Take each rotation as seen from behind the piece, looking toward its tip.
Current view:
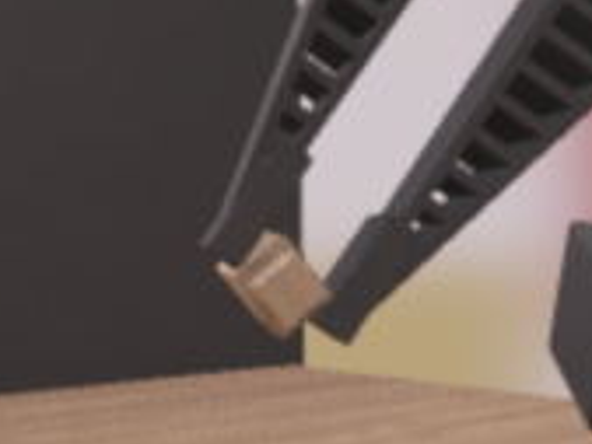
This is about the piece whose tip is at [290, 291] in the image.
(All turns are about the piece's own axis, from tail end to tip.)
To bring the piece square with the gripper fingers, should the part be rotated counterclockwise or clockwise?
clockwise
